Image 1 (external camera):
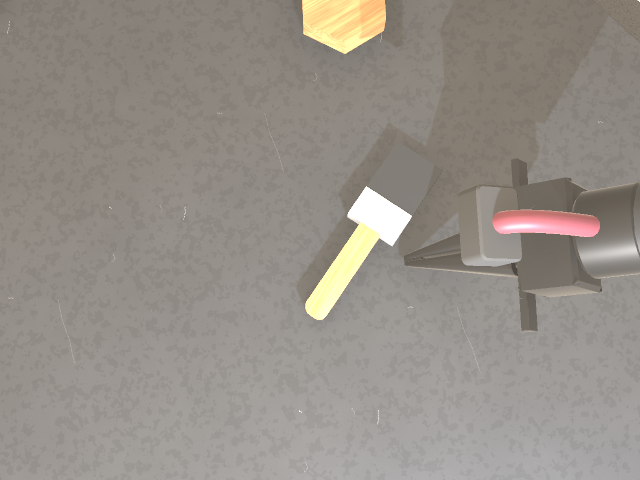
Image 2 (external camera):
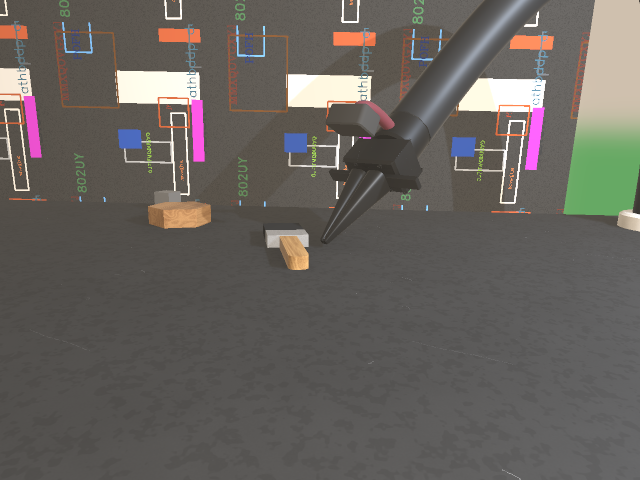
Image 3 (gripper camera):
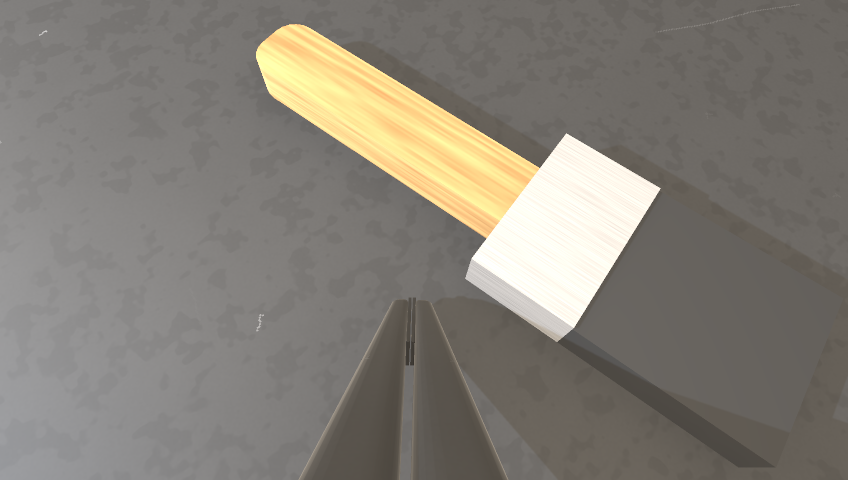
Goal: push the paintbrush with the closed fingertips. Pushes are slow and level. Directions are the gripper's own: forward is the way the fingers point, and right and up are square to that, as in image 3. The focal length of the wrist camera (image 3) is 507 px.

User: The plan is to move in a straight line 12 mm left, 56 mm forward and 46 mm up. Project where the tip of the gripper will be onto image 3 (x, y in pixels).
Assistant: [378, 59]

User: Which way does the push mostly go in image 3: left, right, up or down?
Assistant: up

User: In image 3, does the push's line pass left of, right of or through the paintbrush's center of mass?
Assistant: Left of it

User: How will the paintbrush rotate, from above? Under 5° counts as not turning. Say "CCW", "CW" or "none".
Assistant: CW
